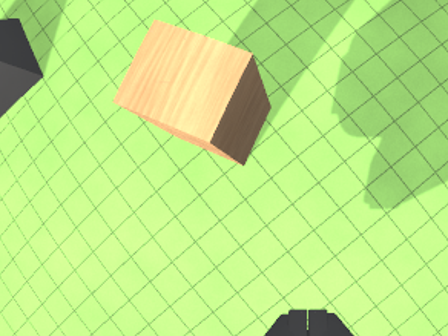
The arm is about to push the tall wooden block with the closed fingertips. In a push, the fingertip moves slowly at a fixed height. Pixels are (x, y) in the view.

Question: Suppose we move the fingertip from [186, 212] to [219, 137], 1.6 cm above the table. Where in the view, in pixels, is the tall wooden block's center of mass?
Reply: [205, 103]

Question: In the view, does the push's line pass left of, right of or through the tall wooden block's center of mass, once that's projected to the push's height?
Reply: Right of it

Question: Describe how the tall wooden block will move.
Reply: It slides, and turns counterclockwise by about 25° (seen from above).
